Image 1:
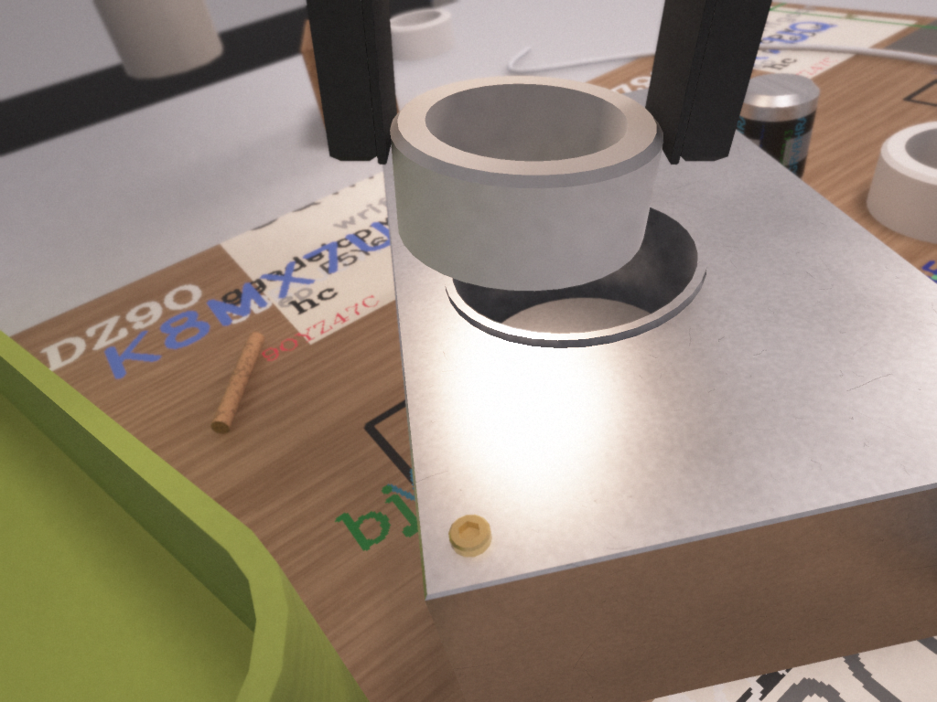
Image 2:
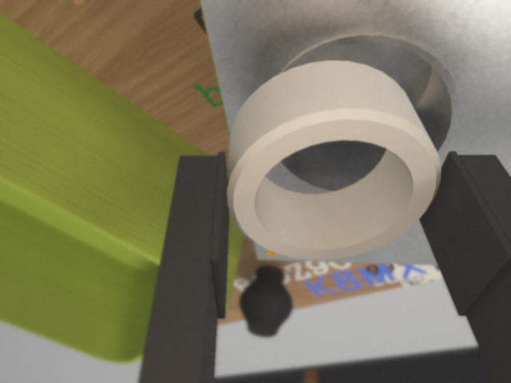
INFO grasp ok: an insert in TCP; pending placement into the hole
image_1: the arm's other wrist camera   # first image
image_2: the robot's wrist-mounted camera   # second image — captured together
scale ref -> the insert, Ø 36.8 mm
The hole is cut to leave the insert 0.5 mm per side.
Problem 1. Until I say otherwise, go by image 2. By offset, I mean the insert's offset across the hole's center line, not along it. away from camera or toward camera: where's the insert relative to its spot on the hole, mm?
toward camera, 2 mm
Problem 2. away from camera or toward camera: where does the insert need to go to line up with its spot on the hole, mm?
away from camera, 2 mm
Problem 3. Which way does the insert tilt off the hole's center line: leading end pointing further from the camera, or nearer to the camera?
nearer
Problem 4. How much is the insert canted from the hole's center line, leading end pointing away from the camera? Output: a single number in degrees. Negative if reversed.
-2
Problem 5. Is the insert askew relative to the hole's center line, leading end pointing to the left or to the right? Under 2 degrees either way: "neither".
left
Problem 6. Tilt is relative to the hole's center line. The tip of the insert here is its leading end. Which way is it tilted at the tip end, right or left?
left
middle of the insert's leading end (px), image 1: (519, 219)
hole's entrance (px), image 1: (570, 256)
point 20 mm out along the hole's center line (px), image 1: (562, 133)
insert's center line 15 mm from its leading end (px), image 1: (525, 121)
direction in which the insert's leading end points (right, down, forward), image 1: [0.00, 0.75, 0.66]
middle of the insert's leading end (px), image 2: (320, 147)
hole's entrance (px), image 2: (355, 129)
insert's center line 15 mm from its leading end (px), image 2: (332, 200)
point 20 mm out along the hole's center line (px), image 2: (359, 195)
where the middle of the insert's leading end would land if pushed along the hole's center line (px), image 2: (321, 125)
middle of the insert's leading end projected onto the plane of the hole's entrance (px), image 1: (524, 261)
